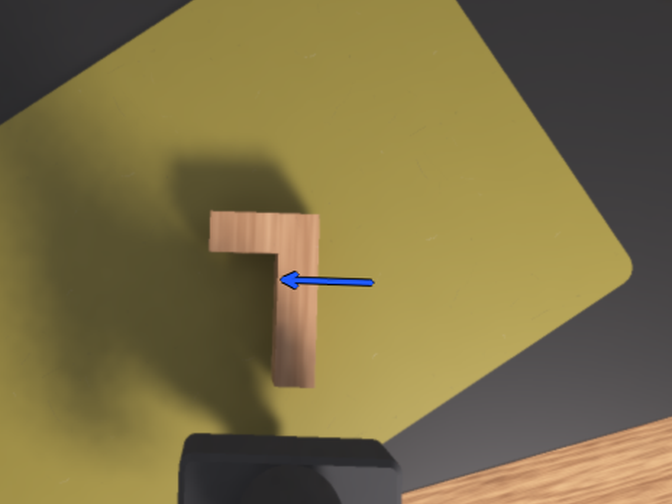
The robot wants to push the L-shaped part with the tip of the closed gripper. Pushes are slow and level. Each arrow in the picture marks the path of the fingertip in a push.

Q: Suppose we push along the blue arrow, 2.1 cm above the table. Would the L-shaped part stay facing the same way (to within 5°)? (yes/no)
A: yes

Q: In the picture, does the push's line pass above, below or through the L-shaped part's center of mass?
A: Through it

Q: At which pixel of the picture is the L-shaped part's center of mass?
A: (280, 280)

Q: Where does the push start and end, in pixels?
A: From (370, 282) to (284, 279)
